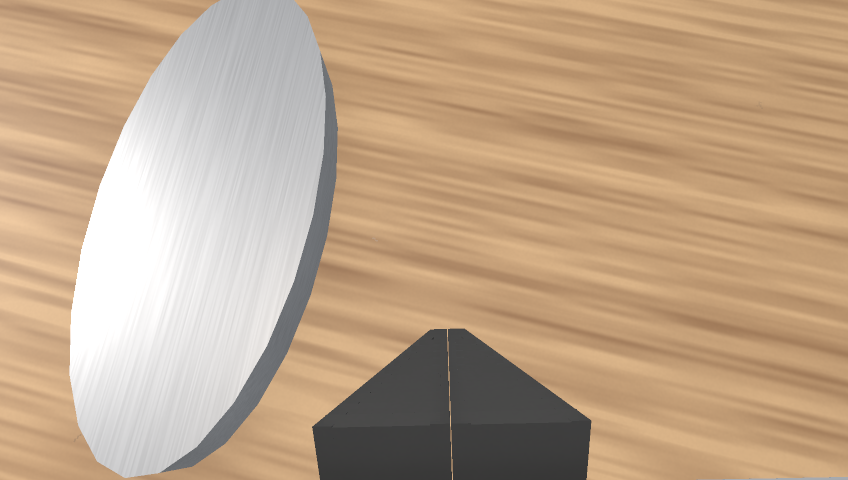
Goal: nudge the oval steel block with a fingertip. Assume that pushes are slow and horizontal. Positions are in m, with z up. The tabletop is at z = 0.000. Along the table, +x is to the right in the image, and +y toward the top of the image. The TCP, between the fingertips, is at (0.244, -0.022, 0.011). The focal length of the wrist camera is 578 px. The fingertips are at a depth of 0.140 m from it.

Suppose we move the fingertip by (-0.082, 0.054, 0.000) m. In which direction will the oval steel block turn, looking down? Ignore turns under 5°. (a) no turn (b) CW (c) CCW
a

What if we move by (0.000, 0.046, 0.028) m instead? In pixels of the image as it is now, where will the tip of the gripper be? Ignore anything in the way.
(445, 126)
